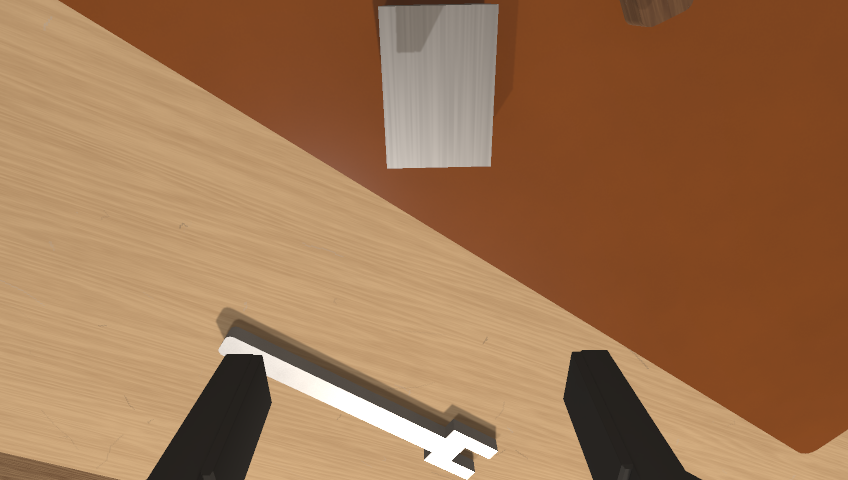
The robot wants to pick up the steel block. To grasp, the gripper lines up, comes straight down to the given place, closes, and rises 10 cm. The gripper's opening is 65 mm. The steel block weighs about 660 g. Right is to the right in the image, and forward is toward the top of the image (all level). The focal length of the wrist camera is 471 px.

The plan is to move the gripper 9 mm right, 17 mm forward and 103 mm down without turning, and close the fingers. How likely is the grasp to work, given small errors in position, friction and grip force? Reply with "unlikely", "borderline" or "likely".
borderline
